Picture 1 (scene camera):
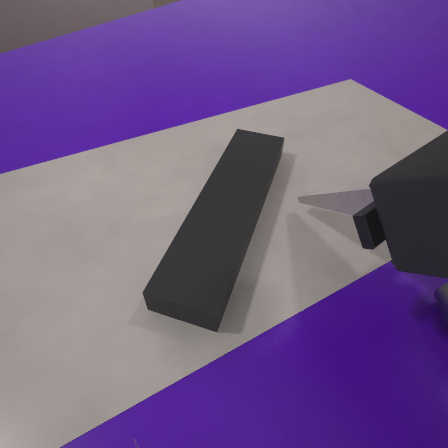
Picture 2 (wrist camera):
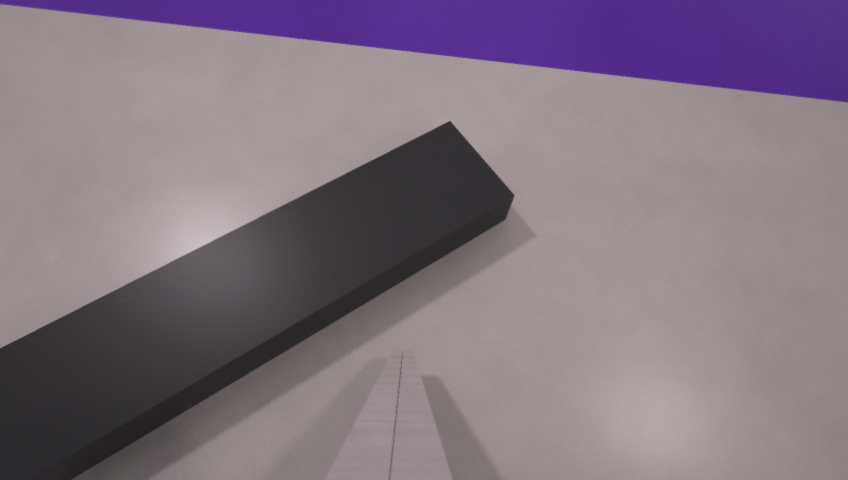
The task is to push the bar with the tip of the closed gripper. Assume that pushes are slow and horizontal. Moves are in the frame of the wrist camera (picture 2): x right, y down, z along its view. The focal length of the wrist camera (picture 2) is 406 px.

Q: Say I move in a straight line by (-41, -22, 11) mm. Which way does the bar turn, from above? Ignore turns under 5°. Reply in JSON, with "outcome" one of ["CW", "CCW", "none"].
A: {"outcome": "none"}

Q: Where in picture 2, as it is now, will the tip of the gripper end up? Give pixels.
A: (281, 278)

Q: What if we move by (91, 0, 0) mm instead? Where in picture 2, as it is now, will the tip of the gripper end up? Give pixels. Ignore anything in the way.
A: (702, 354)
